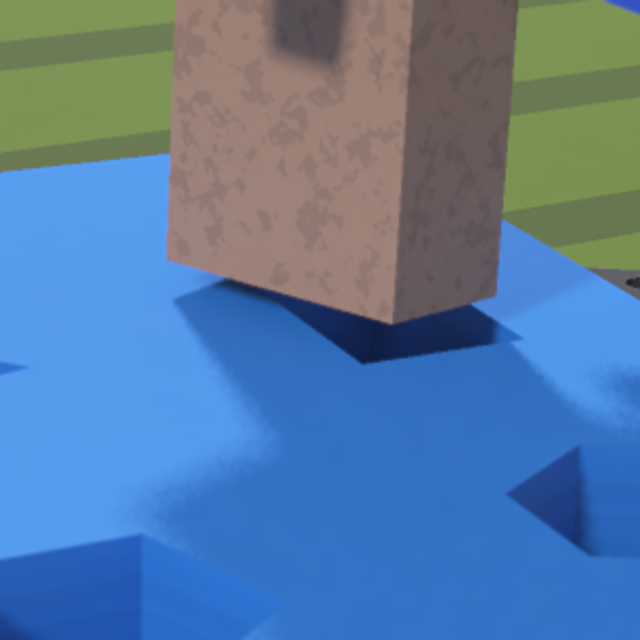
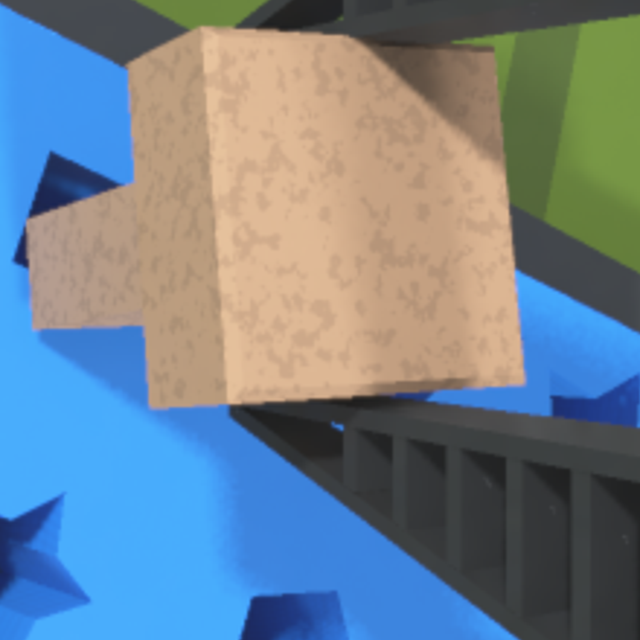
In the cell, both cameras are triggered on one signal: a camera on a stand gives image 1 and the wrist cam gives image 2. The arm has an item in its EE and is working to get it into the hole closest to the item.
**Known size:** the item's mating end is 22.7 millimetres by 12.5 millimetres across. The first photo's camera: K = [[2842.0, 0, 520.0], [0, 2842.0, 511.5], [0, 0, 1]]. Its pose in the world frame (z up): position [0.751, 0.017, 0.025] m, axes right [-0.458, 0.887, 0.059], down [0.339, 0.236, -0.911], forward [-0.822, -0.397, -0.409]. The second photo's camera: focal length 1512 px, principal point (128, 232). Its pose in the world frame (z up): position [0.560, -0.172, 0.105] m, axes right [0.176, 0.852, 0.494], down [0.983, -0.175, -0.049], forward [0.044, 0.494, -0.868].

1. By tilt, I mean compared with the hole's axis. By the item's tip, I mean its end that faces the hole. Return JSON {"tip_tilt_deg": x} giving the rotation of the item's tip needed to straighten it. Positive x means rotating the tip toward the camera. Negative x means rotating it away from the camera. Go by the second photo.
{"tip_tilt_deg": 2}
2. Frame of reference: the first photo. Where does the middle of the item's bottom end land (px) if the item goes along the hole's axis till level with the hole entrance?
(329, 306)
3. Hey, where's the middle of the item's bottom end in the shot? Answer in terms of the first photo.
(330, 278)
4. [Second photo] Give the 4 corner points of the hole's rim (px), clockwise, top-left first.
(50, 150), (214, 227), (181, 334), (11, 262)
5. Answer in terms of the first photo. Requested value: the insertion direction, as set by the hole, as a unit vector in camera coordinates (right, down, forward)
[-0.06, 0.91, 0.41]
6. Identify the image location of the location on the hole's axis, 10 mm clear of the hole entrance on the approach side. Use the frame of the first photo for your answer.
(374, 176)
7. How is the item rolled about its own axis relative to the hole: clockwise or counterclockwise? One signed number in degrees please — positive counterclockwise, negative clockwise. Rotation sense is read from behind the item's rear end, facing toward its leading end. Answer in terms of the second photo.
22
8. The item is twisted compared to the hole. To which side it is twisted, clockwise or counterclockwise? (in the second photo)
Counterclockwise
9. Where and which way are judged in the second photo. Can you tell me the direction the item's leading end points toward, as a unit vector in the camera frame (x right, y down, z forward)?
[-0.45, 0.13, 0.88]
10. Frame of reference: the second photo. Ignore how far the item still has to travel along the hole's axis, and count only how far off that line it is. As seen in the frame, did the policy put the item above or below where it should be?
Below
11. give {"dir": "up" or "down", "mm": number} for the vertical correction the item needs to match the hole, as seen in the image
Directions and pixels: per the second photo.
{"dir": "up", "mm": 3}
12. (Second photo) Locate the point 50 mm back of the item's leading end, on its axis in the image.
(374, 211)
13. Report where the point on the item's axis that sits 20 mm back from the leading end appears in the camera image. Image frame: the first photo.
(344, 18)
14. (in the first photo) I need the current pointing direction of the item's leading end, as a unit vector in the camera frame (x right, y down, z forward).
[-0.08, 0.94, 0.32]
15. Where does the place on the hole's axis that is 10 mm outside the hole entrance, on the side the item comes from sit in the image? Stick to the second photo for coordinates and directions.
(160, 240)
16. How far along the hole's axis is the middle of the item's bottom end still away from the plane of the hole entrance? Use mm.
2 mm
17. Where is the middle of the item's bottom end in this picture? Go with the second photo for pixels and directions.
(118, 272)
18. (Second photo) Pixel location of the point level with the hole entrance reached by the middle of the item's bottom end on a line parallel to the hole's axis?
(109, 273)
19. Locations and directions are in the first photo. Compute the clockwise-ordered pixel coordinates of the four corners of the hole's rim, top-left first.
(221, 262), (375, 242), (525, 339), (362, 364)
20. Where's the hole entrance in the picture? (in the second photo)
(117, 244)
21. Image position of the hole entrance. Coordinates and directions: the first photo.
(369, 299)
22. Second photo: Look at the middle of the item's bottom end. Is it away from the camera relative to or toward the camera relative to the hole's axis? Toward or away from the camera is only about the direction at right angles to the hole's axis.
toward
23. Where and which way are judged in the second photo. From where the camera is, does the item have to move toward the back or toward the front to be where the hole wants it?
back
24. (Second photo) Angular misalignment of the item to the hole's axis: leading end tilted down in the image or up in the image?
down
